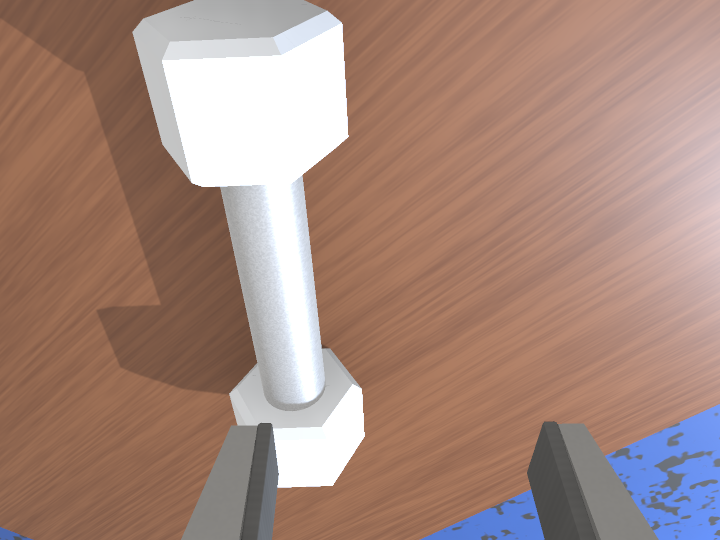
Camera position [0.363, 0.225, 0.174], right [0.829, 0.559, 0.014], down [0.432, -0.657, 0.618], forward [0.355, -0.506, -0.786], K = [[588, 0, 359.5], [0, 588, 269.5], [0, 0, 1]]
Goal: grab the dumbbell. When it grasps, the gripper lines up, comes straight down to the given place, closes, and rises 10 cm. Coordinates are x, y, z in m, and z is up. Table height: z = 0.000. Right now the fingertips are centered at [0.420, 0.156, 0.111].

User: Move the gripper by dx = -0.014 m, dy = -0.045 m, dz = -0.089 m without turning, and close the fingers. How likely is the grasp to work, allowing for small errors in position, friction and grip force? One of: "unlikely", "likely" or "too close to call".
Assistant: too close to call

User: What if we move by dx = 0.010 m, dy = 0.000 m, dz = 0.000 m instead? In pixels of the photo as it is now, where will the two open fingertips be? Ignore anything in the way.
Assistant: [323, 465] and [572, 464]
